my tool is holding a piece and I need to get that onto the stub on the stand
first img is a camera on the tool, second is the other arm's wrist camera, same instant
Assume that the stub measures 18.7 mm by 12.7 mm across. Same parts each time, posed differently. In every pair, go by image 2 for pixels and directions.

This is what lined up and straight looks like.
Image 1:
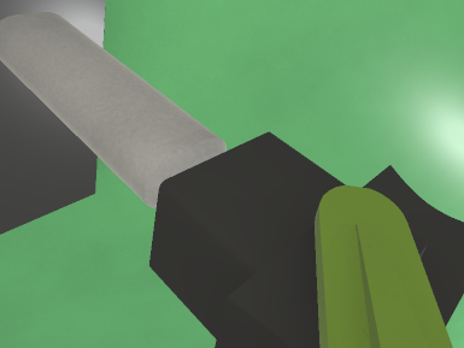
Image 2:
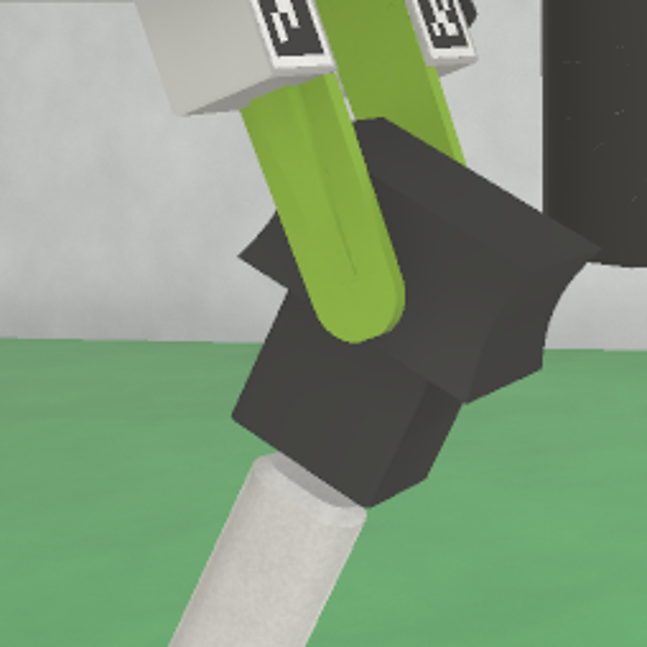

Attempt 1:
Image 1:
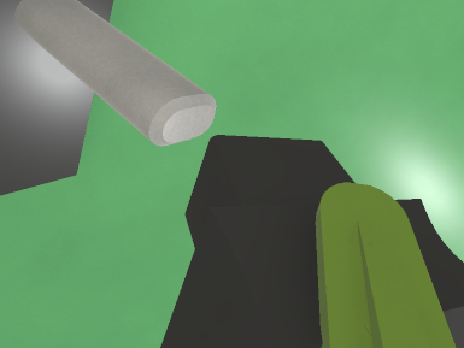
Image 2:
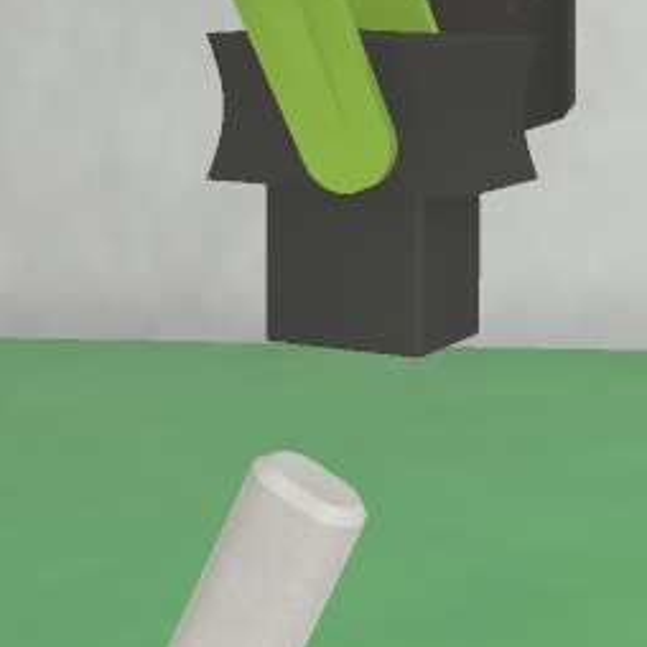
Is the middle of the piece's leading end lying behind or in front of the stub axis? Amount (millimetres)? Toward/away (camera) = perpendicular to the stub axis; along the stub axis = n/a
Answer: Behind, 1.5 mm

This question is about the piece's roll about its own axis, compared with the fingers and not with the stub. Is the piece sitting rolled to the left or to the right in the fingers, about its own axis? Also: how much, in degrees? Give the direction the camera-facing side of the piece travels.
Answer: Left, 9 deg

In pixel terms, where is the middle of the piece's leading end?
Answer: (373, 336)

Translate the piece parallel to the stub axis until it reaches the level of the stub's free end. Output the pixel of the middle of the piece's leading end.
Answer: (310, 471)

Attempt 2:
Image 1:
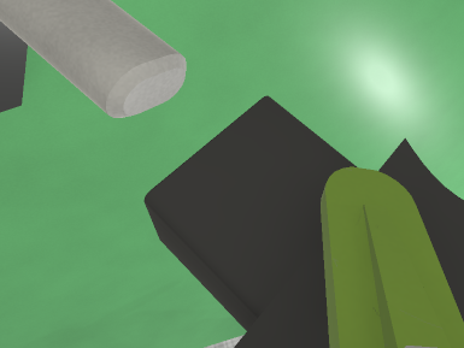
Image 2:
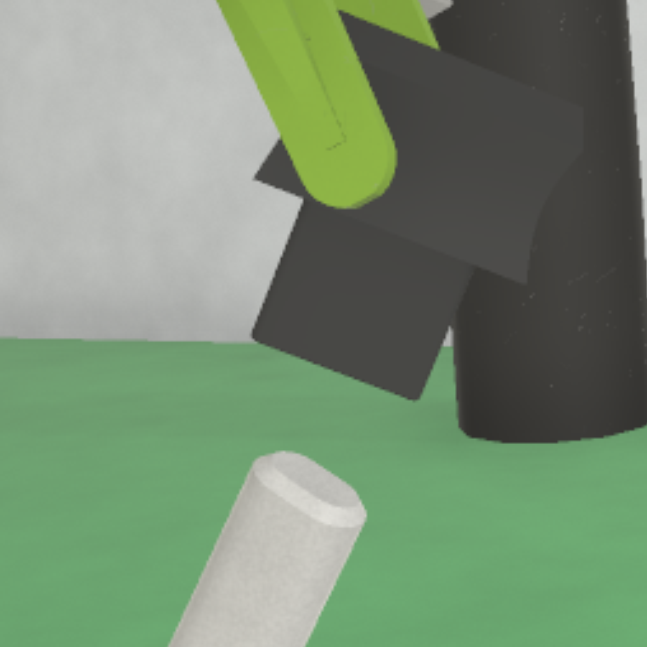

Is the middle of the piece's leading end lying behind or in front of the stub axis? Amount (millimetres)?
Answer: Behind, 1.4 mm

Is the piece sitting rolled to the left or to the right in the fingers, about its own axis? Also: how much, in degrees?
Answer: Right, 24 deg

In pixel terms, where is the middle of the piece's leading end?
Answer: (342, 348)

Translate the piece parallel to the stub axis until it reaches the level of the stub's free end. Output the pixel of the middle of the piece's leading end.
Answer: (288, 462)
